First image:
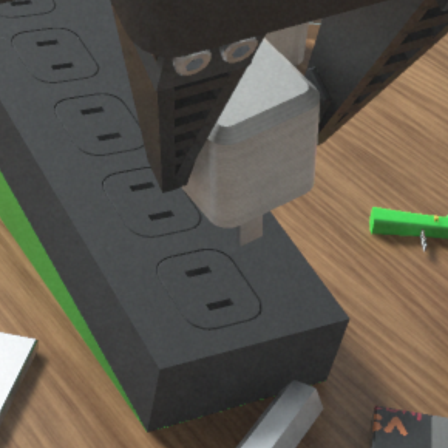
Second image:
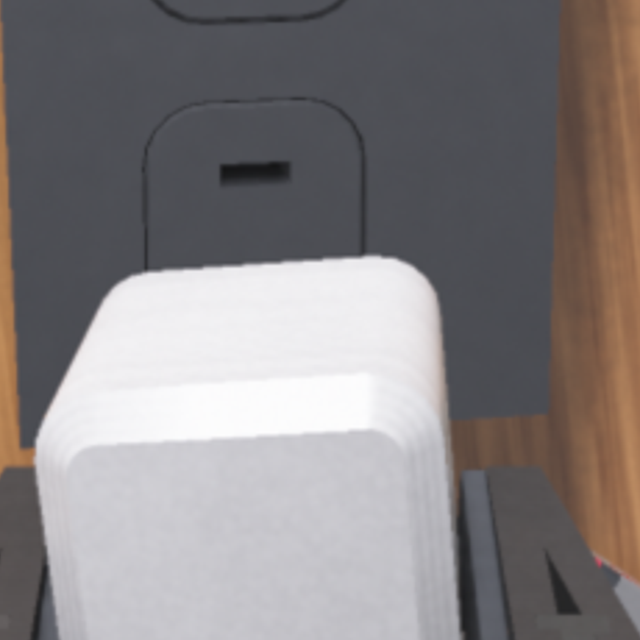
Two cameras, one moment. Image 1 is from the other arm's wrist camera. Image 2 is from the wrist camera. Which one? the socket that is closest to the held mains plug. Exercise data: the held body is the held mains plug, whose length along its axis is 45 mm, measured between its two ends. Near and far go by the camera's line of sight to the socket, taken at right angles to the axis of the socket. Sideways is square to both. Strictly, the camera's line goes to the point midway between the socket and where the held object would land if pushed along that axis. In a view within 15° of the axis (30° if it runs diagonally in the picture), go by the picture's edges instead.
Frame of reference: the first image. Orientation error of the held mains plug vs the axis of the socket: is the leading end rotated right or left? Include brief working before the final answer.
Leading end at (235, 224)
30 mm back along its center line: (234, 128)
If it were straight, that would be at (260, 120)
The difference has a component of 23.7 px left
At about 4.54 px/mm, that's 23.7 / 4.54 = 5.2 mm
Its tail end leans asin(5.2 / 30) = 10° that way, so its leading end points right
Final answer: right

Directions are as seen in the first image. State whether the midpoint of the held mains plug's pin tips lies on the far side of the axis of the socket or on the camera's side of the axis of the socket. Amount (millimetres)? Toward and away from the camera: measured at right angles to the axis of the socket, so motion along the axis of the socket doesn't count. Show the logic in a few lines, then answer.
The first image: leading end at (235, 224), socket at (209, 287)
The second image: leading end at (296, 368), socket at (255, 234)
Let g be the gap along the axis, d the offset away from the first image's camera, and s the offset to the right in the first image
s ≈ 2.7 mm
In the first image it looks 16.4 mm out along the axis: 0.73 g + 0.68 d = 16.4
In the second image it looks -1.6 mm across the axis (right is positive): 0.86 d + 0.52 s = -1.6
Solving: g = 25.7 mm, d = -3.5 mm
Final answer: camera's side, 3.5 mm

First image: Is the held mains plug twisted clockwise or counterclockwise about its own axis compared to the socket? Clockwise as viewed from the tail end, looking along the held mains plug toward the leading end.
counterclockwise

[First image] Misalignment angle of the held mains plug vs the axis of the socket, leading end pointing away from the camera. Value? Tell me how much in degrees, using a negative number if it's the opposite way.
8

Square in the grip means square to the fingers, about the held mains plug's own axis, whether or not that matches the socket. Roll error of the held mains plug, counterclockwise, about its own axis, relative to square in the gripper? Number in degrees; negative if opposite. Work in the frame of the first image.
6

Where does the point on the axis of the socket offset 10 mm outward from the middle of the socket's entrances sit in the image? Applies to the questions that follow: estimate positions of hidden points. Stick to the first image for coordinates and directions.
(215, 259)

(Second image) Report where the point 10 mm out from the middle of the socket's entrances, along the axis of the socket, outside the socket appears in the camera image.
(269, 265)

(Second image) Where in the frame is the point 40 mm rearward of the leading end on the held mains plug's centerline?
(257, 588)

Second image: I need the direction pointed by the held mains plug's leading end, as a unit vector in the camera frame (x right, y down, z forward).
[0.08, -0.24, 0.97]

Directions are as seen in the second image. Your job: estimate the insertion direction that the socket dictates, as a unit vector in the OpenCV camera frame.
[-0.14, -0.23, 0.96]

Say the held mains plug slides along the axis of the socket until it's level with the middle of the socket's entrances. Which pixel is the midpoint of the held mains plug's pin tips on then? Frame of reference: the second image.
(257, 276)

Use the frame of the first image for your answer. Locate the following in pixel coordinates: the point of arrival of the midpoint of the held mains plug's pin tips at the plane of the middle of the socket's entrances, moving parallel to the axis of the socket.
(216, 299)

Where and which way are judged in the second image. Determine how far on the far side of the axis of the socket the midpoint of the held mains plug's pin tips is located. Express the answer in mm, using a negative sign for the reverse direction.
4.2

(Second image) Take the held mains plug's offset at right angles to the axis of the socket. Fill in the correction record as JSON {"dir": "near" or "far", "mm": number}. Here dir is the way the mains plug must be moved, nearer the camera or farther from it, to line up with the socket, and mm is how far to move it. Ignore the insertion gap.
{"dir": "near", "mm": 4.2}
